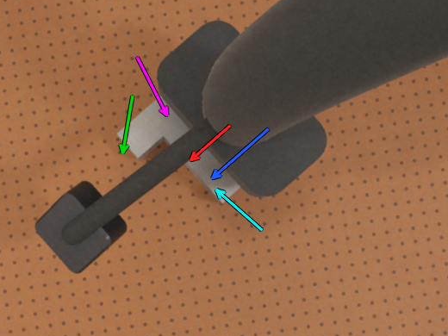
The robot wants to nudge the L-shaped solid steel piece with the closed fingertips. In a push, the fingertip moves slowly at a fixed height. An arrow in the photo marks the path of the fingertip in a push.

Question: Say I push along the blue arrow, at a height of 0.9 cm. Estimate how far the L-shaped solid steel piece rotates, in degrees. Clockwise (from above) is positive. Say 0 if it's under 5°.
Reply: 26
